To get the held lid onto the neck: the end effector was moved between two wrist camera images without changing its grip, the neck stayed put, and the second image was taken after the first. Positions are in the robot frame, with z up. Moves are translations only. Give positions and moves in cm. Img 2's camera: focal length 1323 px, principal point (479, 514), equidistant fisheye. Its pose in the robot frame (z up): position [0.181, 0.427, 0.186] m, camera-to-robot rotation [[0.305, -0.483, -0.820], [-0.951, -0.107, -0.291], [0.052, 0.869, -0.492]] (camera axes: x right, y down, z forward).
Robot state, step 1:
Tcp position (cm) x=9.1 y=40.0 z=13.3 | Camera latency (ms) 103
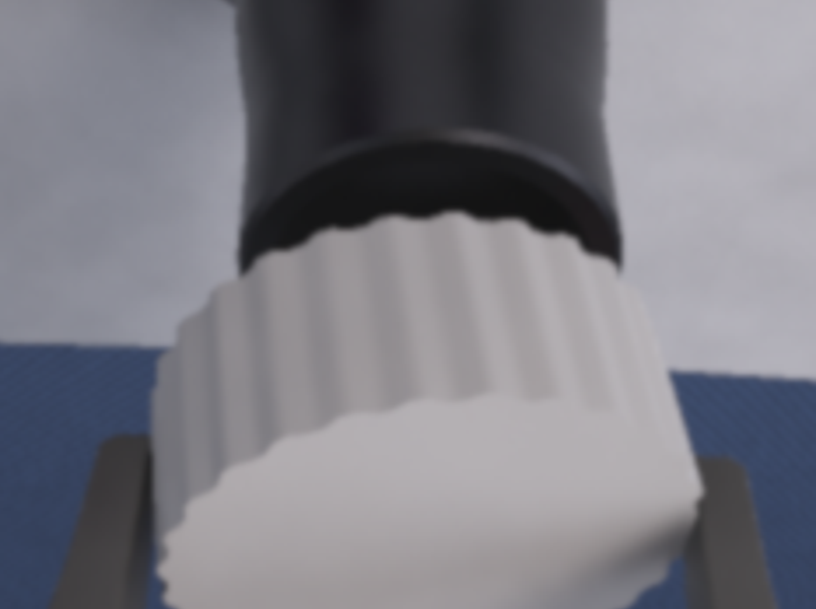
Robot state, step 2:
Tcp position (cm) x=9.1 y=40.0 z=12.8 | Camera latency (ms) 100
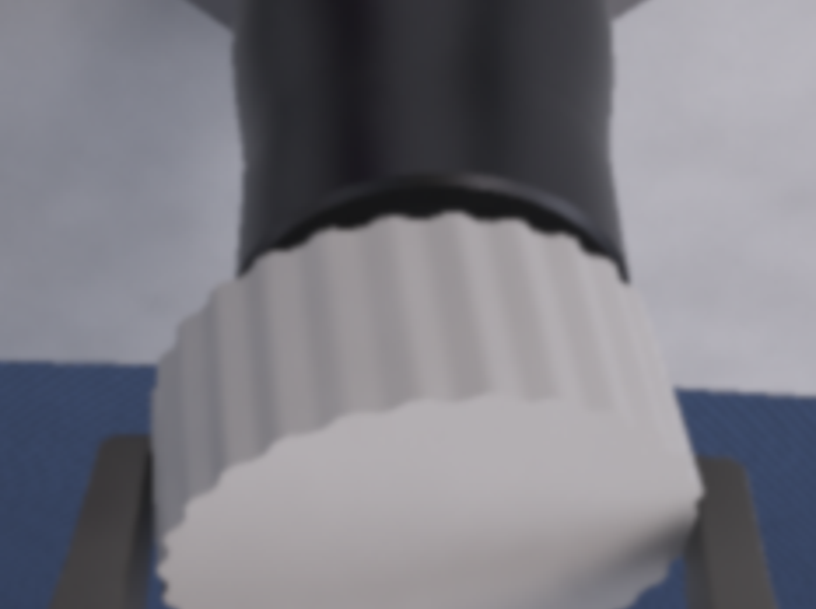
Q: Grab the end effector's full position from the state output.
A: x=9.1 y=40.0 z=12.8

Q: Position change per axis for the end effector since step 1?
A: x=0.0 y=0.0 z=-0.5

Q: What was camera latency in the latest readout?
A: 100 ms
